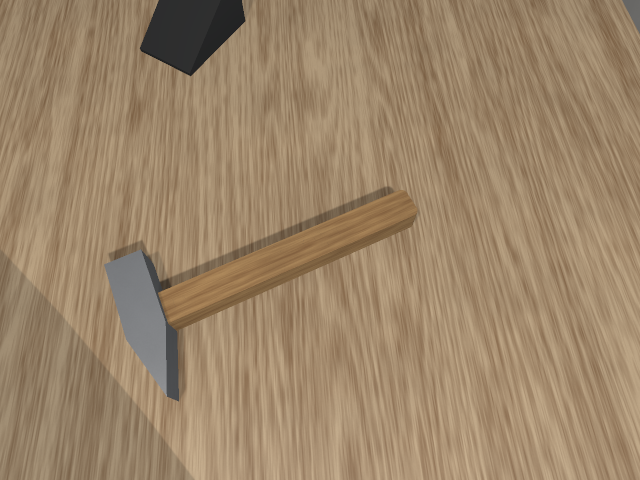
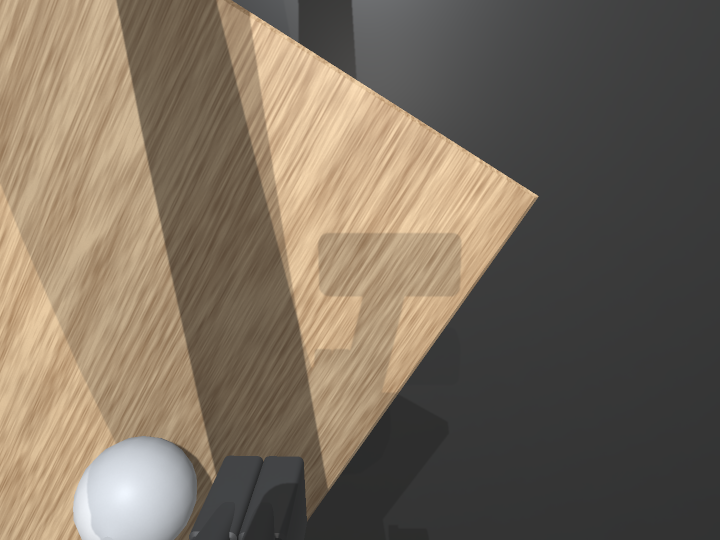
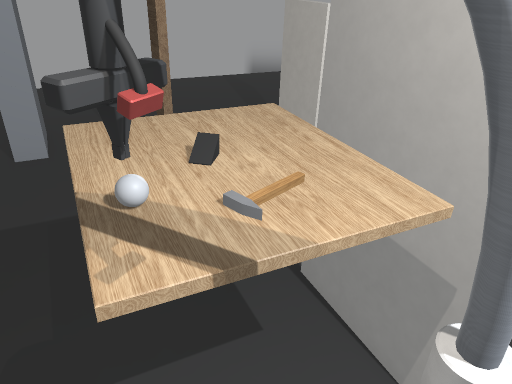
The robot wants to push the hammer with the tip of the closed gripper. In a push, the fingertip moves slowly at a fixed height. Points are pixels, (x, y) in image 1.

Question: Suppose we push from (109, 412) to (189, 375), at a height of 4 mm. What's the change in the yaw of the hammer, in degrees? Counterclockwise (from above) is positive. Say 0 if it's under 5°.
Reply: 23
